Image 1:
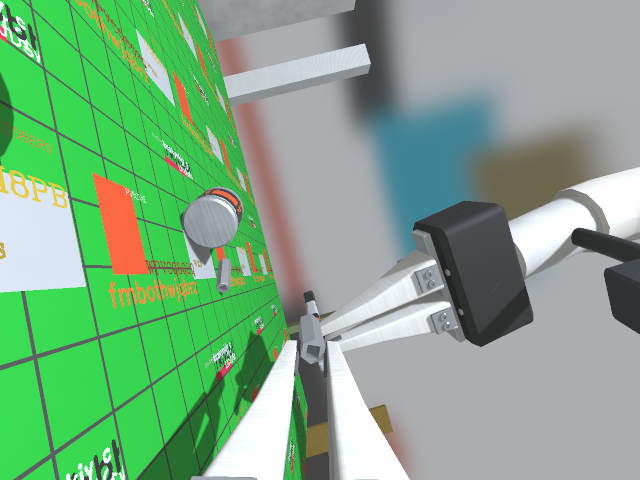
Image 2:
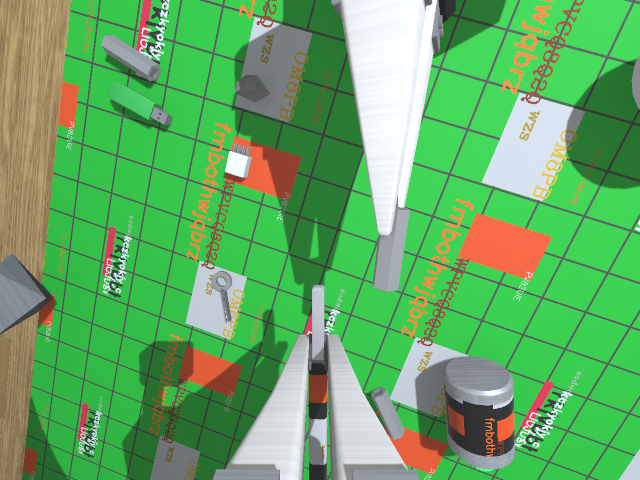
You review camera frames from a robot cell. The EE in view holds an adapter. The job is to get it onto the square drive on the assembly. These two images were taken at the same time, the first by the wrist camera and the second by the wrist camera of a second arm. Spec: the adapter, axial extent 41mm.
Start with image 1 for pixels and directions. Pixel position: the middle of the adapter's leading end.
(308, 323)

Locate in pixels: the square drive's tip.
(324, 367)

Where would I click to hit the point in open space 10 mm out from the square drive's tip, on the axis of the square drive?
(326, 375)

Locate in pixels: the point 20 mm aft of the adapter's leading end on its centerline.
(310, 335)

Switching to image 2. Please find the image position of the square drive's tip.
(318, 286)

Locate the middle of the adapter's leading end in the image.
(384, 287)

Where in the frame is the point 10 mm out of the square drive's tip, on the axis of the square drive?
(318, 267)

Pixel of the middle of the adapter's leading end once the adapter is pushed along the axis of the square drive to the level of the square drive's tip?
(384, 288)

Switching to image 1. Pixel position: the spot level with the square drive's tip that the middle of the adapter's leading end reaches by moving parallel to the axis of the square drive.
(308, 322)

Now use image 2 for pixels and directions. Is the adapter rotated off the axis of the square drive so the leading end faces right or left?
left

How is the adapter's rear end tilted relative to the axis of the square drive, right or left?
right

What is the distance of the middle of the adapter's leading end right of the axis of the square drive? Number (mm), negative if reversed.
+34.0

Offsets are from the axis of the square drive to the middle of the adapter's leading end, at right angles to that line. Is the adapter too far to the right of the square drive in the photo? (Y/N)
Y

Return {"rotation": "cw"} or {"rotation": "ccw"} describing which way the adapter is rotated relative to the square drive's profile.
{"rotation": "cw"}

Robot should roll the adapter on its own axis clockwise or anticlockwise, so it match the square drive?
anticlockwise

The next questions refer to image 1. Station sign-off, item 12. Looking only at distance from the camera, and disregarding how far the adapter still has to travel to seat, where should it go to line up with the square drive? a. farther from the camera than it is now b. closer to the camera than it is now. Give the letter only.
a
